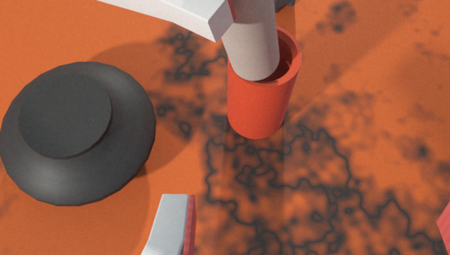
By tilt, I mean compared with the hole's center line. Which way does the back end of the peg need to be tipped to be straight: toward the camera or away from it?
The back end needs to be tipped away from the camera.

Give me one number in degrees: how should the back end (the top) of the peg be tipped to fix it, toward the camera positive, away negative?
-7.8°

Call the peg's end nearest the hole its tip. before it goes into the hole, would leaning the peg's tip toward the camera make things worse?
no

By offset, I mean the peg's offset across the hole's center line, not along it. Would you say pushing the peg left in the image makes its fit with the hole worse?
Yes

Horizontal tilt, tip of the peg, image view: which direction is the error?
Right

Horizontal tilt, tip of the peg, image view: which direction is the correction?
Left

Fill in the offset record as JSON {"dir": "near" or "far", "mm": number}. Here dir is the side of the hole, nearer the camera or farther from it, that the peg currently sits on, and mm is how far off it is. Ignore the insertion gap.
{"dir": "near", "mm": 3.7}

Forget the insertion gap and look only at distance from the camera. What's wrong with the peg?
Too close to the camera.
